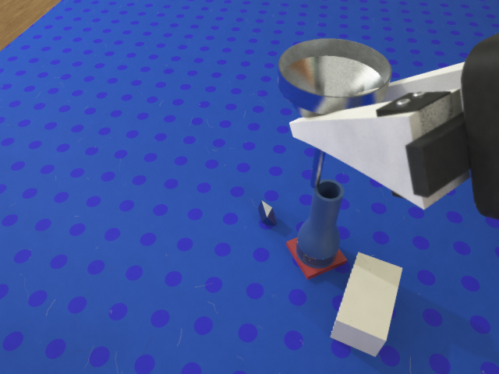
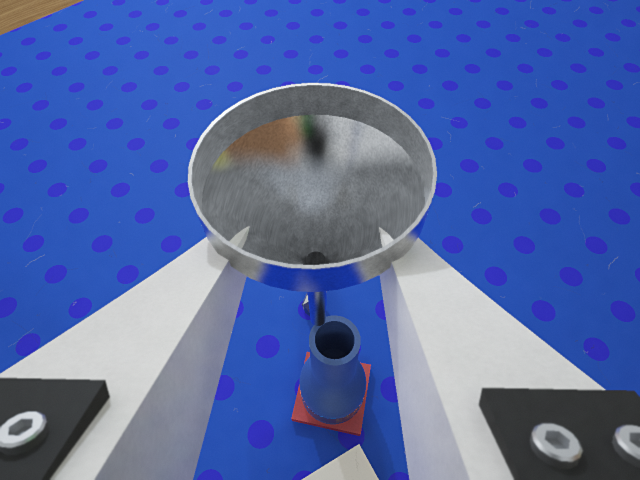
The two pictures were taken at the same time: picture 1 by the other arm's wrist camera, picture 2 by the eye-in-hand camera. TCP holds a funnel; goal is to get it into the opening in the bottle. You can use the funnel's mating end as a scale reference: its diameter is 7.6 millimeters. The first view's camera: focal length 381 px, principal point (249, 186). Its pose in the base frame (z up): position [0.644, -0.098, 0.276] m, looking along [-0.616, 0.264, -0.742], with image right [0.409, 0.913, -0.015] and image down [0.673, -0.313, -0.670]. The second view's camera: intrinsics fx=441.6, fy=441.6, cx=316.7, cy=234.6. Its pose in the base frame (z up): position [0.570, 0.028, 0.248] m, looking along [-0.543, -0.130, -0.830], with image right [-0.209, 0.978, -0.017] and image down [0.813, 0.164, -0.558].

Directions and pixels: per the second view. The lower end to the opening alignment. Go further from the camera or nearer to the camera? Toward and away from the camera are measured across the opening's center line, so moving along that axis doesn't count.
nearer
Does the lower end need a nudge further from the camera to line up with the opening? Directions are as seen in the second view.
no
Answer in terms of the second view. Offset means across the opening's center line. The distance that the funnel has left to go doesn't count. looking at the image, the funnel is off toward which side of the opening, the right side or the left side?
the left side
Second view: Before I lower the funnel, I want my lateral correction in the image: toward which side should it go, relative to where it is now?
The right.
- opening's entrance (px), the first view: (328, 189)
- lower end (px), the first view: (314, 185)
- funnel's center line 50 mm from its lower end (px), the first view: (324, 127)
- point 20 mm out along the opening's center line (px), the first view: (333, 169)
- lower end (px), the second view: (318, 318)
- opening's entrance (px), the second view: (334, 339)
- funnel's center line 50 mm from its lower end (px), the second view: (315, 252)
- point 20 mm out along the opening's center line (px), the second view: (335, 319)
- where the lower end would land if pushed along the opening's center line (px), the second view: (318, 321)
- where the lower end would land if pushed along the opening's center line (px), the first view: (314, 187)
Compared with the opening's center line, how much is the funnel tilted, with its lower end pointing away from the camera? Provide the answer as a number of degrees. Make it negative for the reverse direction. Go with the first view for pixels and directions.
0
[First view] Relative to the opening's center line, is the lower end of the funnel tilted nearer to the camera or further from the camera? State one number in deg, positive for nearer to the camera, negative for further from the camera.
0
